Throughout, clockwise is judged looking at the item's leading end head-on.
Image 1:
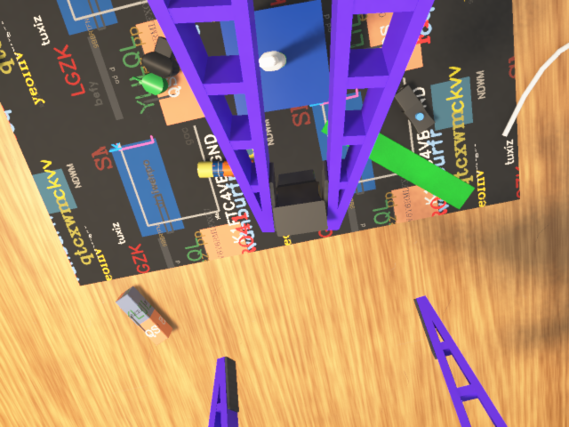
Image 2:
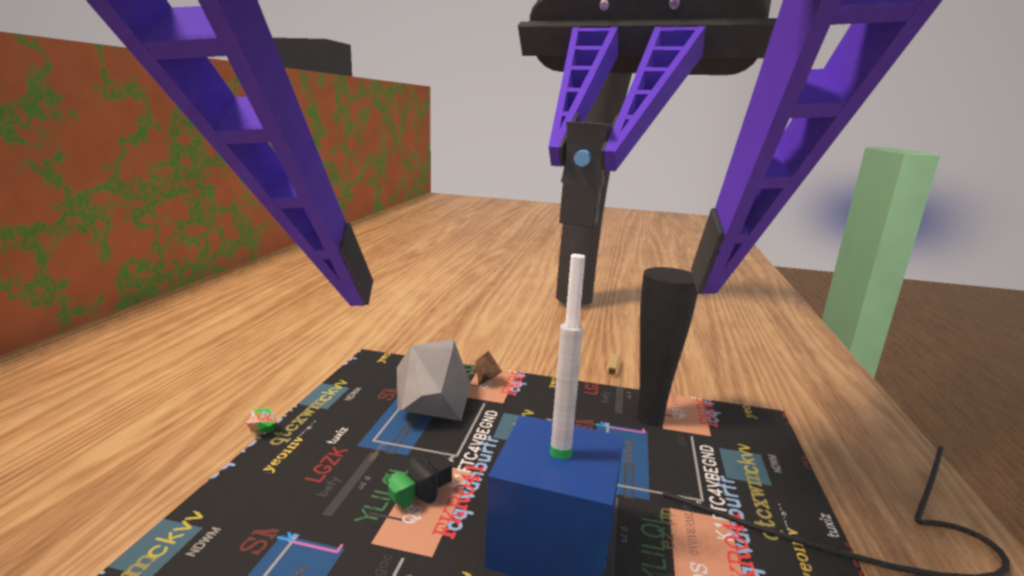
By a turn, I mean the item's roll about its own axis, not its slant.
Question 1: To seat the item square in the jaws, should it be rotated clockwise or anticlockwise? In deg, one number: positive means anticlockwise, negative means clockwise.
+6
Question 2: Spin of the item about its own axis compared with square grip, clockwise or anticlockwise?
Clockwise
